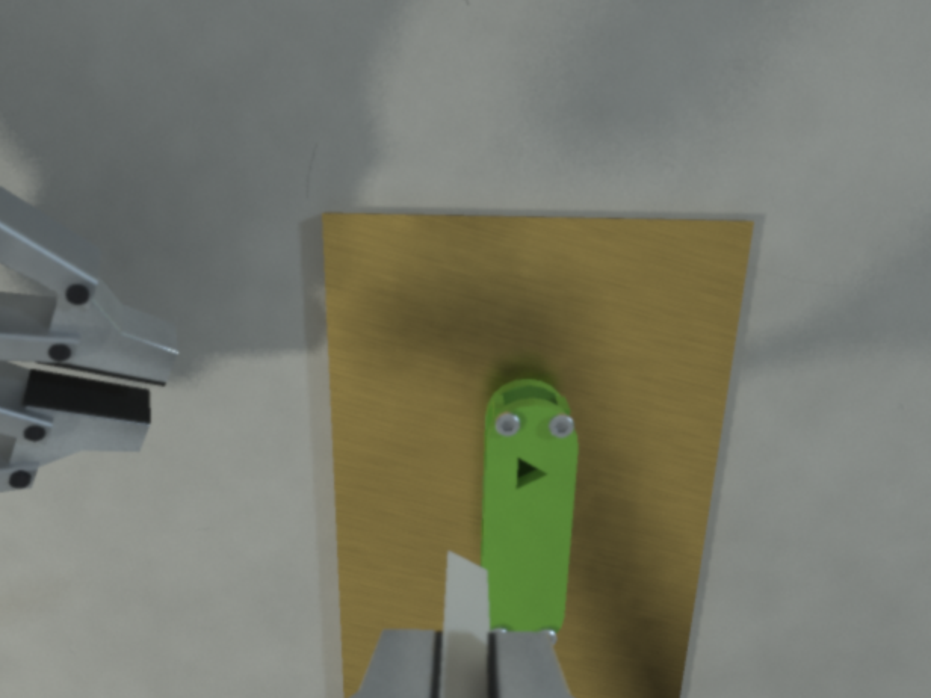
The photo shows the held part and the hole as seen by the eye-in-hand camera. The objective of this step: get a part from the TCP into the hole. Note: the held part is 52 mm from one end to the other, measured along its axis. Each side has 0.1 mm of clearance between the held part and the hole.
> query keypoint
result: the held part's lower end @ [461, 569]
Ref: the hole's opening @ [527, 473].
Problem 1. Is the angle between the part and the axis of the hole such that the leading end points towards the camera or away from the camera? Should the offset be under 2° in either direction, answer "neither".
neither
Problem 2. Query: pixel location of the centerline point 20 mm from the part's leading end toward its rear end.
[459, 634]
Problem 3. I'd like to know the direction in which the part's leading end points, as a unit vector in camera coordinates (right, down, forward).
[0.02, -0.30, 0.95]
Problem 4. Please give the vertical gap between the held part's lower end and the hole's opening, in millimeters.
44.8
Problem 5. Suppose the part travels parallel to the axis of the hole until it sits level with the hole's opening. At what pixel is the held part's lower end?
[463, 474]
